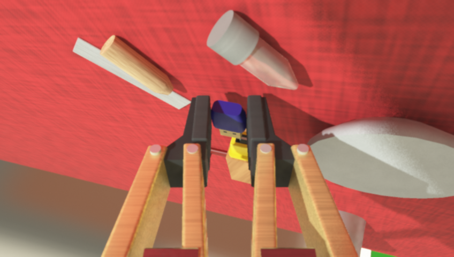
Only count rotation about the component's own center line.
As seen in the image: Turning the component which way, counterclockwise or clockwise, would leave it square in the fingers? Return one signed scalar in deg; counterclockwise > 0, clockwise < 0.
15

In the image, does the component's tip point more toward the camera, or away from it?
away
